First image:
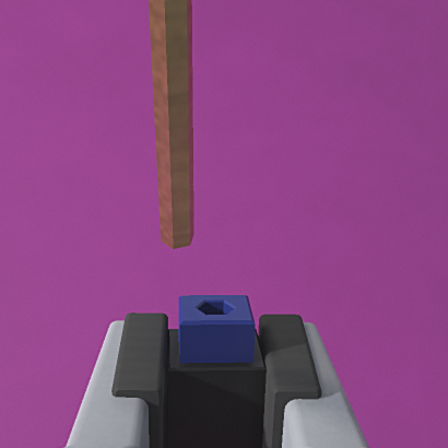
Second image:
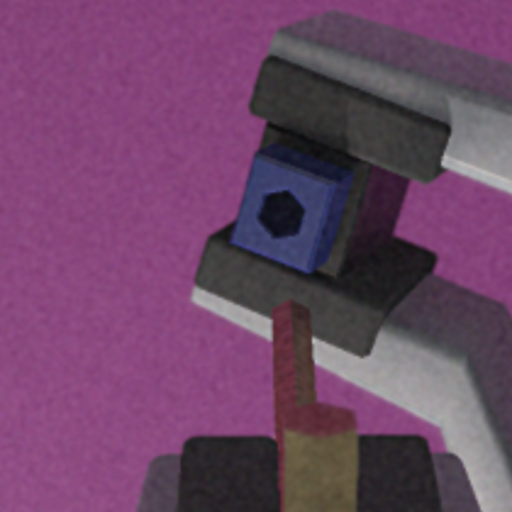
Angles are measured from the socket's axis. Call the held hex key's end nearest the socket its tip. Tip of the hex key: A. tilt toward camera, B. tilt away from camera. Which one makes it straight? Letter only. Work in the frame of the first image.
A
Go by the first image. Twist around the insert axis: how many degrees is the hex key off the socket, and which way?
15.0°, counterclockwise
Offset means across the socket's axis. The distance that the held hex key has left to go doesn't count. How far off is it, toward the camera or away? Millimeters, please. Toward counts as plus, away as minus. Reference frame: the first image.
+7.2 mm
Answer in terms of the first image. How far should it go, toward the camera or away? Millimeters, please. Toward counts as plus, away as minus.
-7.2 mm
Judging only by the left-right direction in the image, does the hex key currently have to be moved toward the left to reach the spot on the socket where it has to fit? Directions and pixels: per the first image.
No
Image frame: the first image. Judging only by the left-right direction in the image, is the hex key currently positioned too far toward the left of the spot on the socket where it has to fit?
Yes
